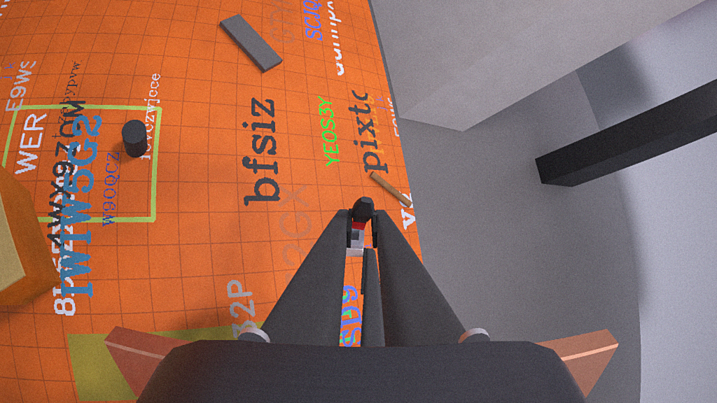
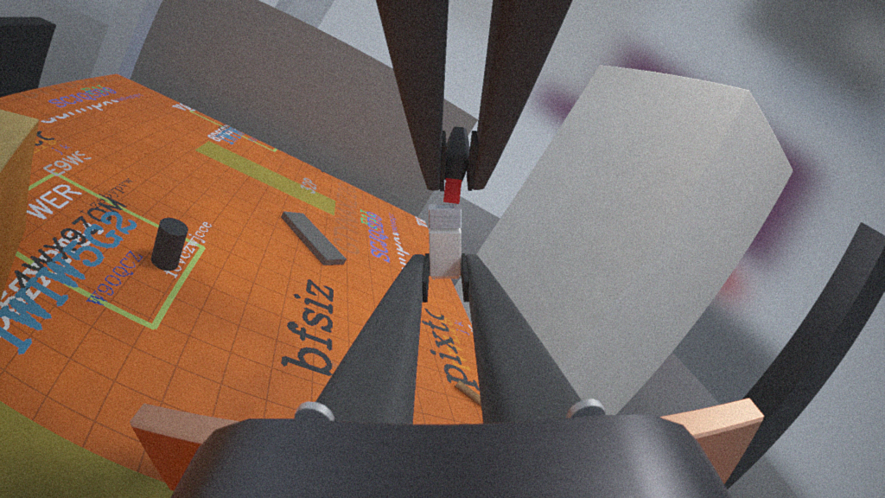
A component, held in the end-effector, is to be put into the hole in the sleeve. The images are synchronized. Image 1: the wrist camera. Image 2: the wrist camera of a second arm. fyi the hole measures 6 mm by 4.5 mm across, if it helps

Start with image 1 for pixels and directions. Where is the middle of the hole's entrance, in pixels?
[352, 234]
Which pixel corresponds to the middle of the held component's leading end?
[358, 225]
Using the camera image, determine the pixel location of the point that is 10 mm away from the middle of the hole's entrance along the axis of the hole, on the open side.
[351, 227]
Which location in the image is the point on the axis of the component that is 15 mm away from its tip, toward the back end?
[362, 211]
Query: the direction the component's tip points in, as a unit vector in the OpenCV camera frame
[-0.12, 0.43, 0.89]
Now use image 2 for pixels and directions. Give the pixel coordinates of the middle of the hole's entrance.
[444, 206]
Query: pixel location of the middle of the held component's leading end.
[451, 202]
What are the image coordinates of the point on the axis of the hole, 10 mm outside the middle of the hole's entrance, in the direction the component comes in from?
[444, 176]
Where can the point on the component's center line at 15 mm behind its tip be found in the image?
[456, 157]
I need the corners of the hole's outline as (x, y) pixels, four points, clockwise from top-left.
[435, 205], [453, 205], [454, 208], [435, 208]
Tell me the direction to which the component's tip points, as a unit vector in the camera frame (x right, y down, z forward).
[-0.11, 0.96, 0.24]
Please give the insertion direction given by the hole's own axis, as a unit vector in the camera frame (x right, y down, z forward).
[0.00, 0.95, 0.30]
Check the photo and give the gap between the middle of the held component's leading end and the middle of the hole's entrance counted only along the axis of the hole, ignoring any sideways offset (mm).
0.6
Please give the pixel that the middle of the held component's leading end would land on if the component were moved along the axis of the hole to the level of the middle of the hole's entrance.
[451, 204]
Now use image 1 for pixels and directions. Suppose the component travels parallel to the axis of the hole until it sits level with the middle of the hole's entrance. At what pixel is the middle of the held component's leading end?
[358, 225]
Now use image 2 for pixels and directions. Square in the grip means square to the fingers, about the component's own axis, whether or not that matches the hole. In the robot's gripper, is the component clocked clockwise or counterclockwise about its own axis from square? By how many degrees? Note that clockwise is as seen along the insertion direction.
7.0° clockwise
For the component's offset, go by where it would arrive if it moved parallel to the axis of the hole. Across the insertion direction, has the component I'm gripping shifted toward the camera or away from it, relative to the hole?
It has shifted away from the camera.
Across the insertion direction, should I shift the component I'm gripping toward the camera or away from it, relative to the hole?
I should shift it toward the camera.
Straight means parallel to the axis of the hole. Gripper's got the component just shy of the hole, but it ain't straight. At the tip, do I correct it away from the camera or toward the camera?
Away
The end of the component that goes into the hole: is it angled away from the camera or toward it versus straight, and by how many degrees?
Toward the camera, 3.7°
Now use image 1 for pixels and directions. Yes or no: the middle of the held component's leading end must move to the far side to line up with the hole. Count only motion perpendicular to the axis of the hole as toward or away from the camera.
no
